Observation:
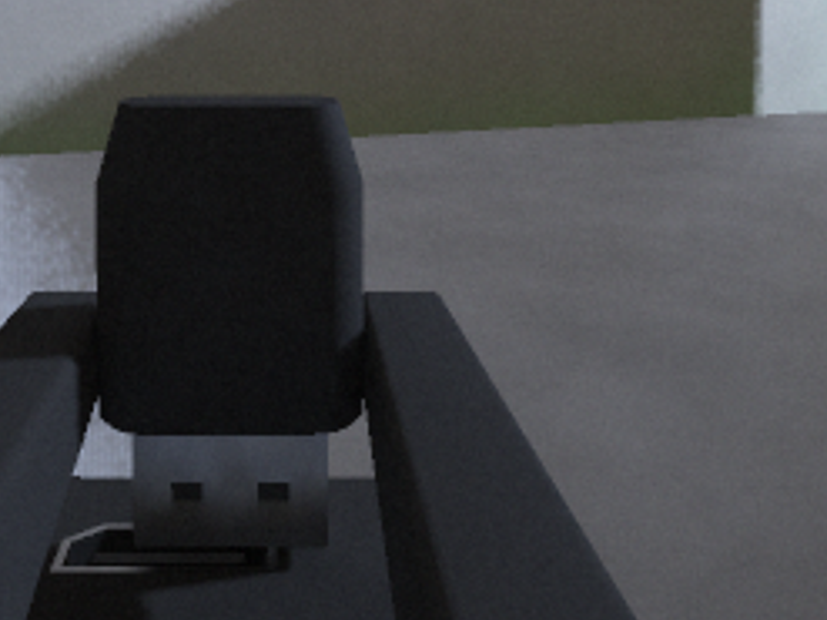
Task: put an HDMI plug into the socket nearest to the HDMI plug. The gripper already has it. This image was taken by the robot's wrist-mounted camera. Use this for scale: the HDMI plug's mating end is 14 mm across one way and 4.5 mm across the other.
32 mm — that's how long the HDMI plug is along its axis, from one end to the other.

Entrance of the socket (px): (168, 547)
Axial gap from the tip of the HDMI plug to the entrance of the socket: 1.2 mm
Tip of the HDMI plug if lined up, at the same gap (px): (168, 531)
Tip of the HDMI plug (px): (232, 533)
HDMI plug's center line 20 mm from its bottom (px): (230, 267)
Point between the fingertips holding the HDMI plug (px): (235, 320)
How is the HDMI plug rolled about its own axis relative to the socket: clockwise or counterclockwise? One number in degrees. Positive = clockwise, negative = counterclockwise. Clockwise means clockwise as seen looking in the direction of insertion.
-1
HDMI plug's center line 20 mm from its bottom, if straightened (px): (231, 267)
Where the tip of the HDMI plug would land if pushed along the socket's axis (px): (232, 548)
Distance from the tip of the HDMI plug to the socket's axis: 4.8 mm
